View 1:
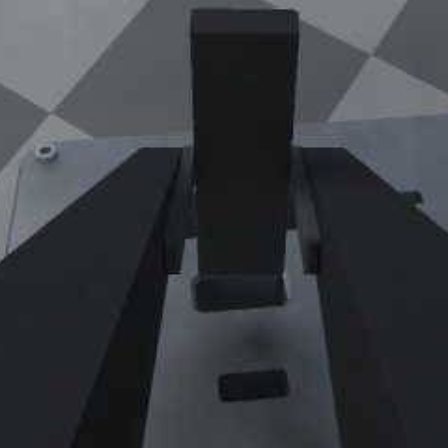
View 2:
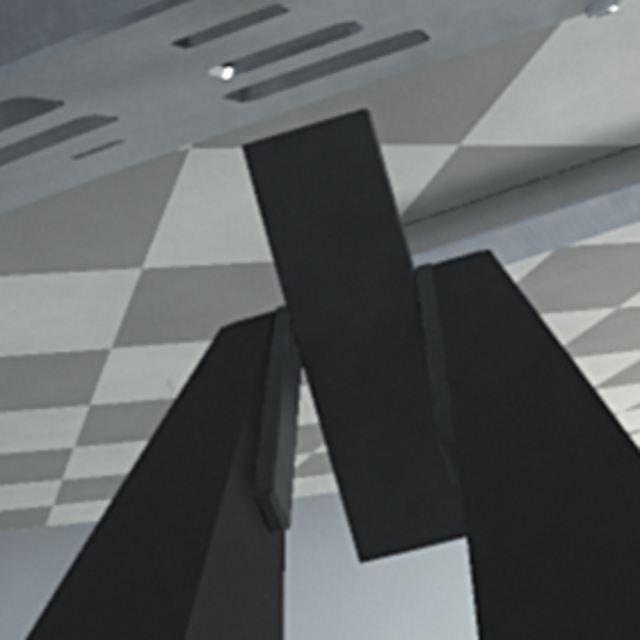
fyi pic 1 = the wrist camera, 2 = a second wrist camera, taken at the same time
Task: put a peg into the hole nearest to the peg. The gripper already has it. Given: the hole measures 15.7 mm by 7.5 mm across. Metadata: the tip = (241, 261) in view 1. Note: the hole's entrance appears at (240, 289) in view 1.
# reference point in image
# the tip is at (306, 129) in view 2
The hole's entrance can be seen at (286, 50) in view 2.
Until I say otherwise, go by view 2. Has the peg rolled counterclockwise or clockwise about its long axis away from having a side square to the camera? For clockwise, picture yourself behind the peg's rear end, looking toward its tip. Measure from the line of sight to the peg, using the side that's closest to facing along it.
counterclockwise
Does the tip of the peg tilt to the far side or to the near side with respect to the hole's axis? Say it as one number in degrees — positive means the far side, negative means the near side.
1
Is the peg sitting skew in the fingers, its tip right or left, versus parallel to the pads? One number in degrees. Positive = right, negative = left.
1
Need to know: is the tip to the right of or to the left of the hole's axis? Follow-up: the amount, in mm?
0.4 mm left
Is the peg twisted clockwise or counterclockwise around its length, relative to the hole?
clockwise
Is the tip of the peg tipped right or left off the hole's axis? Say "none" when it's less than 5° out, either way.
none
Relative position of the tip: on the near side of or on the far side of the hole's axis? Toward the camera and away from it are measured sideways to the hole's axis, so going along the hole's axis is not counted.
near side
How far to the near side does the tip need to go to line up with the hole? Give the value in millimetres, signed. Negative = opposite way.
-2.1
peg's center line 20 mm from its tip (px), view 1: (242, 172)
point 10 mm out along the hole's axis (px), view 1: (240, 249)
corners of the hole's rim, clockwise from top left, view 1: (194, 277), (282, 269), (288, 302), (197, 310)
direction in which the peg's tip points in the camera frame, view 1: [-0.01, 0.76, 0.65]
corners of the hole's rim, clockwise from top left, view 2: (210, 70), (345, 22), (359, 31), (232, 76)
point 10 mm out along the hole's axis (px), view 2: (312, 135)
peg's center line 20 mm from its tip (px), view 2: (357, 308)
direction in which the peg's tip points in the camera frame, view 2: [-0.27, -0.96, -0.01]
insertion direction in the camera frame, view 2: [-0.29, -0.96, -0.03]
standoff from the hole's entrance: 9.3 mm
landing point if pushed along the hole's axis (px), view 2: (281, 47)
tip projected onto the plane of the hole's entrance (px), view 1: (241, 299)
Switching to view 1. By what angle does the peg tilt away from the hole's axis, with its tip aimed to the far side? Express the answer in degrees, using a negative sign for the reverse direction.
1
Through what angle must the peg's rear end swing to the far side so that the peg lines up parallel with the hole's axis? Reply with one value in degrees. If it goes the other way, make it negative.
1
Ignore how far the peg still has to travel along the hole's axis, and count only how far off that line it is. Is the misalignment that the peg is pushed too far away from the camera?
No
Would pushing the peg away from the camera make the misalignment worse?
No
